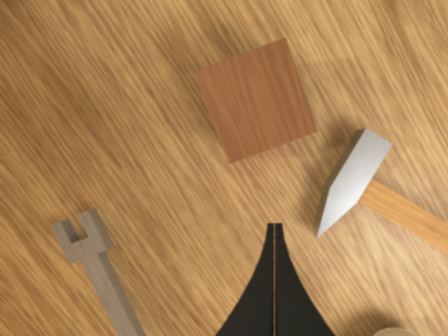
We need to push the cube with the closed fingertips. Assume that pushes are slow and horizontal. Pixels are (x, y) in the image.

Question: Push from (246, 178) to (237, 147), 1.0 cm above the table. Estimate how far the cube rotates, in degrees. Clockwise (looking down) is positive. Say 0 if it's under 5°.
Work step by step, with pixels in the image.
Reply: In the image, it goes mostly up.
The center of mass is at (259, 108). Projected to the push's height, it's at (261, 112).
The push's line passes left of the center of mass.
Pushing up, left of the center of mass, turns it clockwise.
Answer: 13
